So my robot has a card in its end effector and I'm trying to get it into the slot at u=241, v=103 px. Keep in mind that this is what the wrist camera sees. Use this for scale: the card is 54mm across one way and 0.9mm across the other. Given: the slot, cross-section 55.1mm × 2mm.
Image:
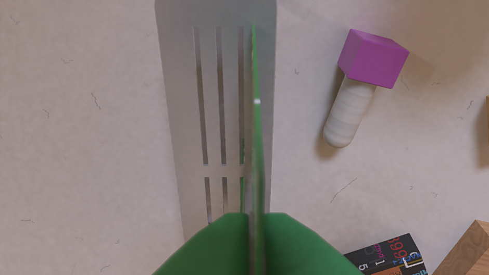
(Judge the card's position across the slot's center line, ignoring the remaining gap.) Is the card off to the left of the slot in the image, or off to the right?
It's off to the right.
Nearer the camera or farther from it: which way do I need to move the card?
Farther from it.
